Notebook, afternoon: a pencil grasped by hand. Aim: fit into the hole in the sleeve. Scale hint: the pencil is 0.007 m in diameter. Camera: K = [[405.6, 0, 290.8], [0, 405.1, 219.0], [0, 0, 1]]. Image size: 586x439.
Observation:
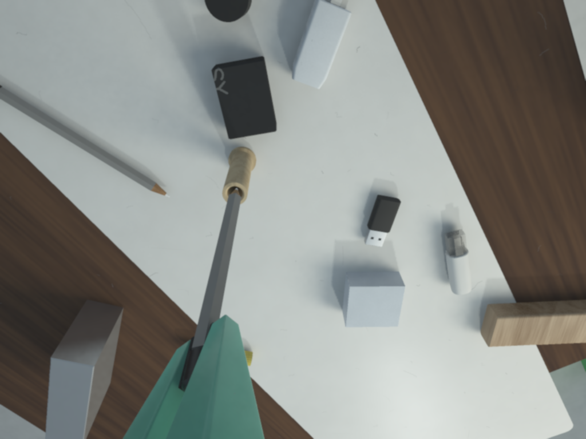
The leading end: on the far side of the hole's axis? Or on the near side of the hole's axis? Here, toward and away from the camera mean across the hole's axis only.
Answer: Near side
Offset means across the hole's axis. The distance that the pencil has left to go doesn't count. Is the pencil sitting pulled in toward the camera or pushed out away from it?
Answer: Pulled in toward the camera, 3.2 mm.
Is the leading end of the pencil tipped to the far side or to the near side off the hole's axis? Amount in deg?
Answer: Near side, 1°
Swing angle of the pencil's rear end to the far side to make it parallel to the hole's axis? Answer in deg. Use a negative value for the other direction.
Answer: -1
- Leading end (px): (236, 188)
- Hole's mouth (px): (234, 194)
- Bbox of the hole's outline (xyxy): [226, 186, 242, 201]
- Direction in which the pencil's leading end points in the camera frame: [-0.02, -0.50, 0.86]
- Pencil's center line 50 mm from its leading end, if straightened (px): (224, 241)
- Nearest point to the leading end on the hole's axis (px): (234, 194)
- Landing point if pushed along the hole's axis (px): (236, 188)
